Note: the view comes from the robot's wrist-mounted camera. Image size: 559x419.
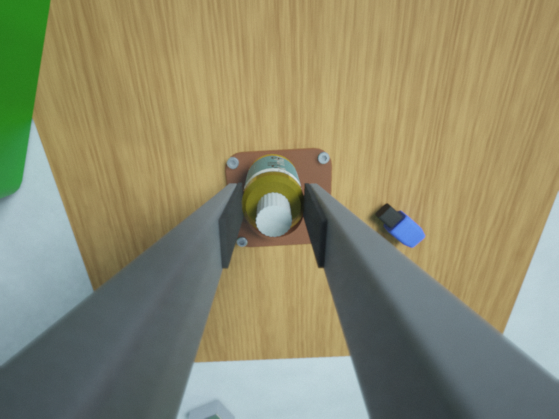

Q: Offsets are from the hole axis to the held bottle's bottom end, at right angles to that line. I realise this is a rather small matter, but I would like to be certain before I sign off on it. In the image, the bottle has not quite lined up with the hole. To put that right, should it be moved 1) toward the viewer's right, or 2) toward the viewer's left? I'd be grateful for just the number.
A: 1

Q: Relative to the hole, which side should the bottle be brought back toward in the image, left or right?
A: Right

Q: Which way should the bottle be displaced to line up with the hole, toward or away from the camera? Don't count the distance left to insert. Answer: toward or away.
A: away

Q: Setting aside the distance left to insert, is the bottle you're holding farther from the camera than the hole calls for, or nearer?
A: Nearer

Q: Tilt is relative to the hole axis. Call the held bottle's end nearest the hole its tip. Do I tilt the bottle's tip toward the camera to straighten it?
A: No.
